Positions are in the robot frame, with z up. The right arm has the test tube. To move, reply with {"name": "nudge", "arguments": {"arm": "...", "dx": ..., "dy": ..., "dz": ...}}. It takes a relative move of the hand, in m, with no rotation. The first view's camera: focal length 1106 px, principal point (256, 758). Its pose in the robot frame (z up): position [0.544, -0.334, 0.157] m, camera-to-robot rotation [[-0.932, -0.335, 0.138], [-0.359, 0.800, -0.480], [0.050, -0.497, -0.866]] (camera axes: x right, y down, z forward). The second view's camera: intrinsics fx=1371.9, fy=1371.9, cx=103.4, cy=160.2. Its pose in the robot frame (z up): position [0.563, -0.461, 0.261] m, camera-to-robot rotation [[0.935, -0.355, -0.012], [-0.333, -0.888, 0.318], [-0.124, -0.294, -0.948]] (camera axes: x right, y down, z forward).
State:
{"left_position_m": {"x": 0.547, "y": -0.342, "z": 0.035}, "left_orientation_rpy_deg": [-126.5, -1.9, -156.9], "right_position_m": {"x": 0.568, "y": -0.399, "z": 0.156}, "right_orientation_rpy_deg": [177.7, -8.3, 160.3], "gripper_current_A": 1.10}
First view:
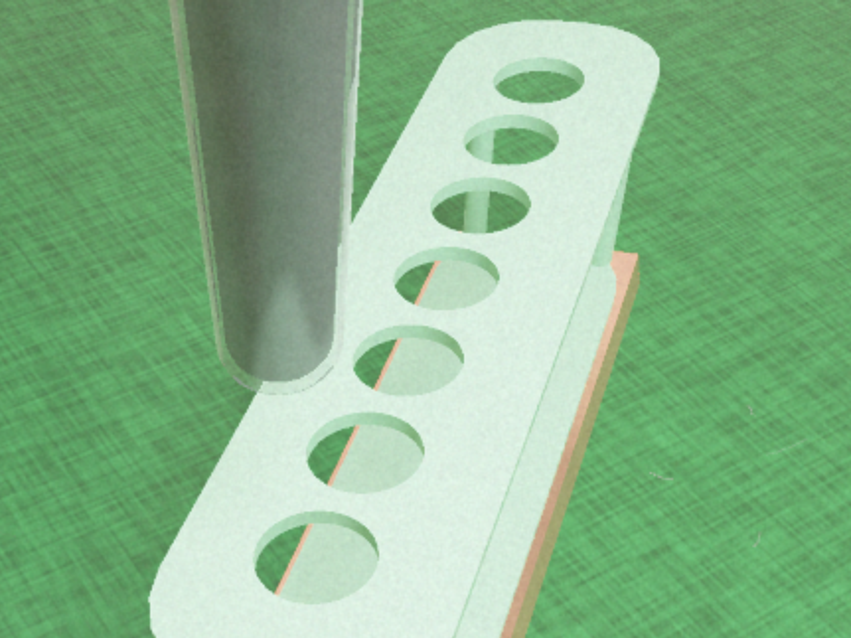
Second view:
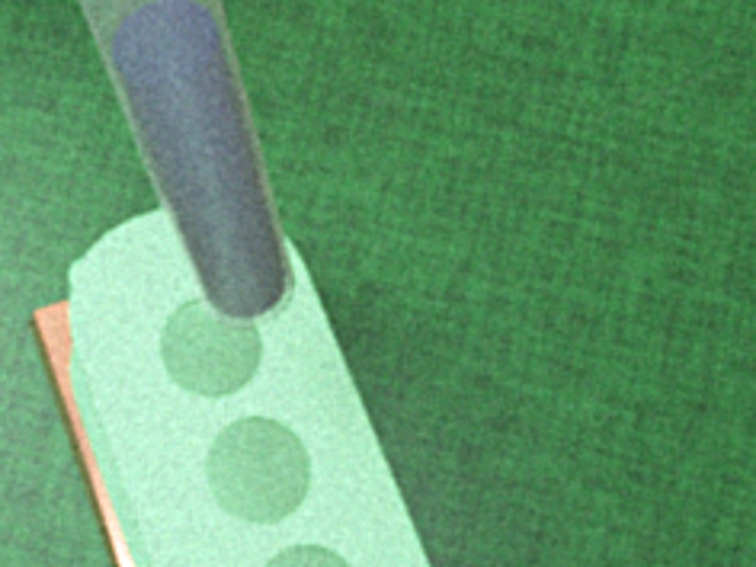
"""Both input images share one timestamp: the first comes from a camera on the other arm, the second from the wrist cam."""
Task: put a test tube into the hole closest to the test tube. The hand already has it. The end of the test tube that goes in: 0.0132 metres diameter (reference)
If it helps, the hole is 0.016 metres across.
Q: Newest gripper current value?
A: 1.10 A
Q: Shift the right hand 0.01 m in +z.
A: {"name": "nudge", "arguments": {"arm": "right", "dx": 0.000, "dy": 0.000, "dz": 0.010}}
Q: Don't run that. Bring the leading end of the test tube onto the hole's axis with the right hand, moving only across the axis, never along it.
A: {"name": "nudge", "arguments": {"arm": "right", "dx": -0.002, "dy": 0.000, "dz": 0.000}}
